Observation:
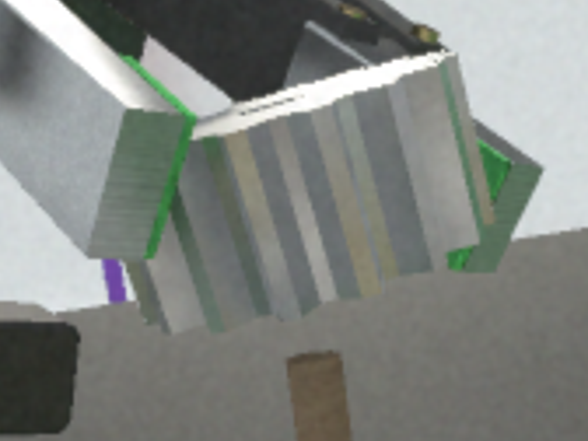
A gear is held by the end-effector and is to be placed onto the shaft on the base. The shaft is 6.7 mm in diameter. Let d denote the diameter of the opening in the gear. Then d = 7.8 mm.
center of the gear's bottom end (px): (317, 264)
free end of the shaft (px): (313, 356)
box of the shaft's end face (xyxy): [285, 350, 341, 363]
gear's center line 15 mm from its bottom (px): (279, 136)
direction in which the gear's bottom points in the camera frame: [0.27, 0.90, 0.33]
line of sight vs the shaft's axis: 80 degrees
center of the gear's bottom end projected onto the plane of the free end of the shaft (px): (329, 358)
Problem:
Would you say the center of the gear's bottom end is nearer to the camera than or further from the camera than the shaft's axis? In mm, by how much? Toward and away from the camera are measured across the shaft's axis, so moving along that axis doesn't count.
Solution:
Unclear from this view: probably between 5.0 mm nearer and 5.0 mm further. I'd look again from closer, or from another side.
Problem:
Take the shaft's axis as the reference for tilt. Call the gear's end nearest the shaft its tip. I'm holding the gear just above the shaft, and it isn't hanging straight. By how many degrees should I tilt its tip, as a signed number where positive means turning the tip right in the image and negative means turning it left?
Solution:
-9°
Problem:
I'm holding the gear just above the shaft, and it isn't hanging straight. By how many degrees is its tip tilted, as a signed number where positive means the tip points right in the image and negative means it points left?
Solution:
9°
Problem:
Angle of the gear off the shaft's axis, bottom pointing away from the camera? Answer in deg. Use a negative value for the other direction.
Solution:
7
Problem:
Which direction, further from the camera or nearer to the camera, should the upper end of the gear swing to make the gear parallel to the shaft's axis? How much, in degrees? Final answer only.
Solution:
further, 7 degrees
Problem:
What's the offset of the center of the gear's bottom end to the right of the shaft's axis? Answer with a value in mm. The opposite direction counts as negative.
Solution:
1.9
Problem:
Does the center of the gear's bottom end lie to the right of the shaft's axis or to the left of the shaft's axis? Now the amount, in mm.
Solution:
right, 1.9 mm
